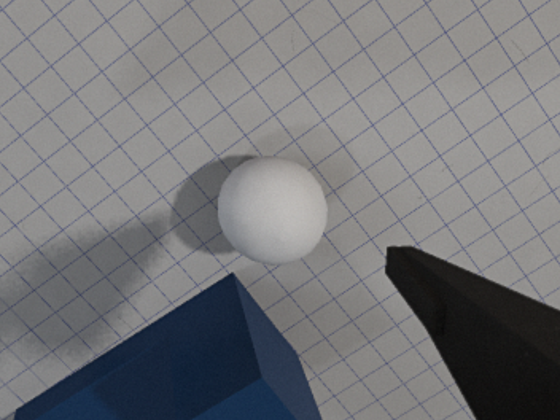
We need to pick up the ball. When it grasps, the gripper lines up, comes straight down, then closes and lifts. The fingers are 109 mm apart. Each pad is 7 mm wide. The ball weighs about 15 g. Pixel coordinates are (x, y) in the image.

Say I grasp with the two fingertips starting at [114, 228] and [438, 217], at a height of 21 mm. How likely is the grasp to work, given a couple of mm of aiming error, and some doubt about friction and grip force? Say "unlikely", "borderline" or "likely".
likely
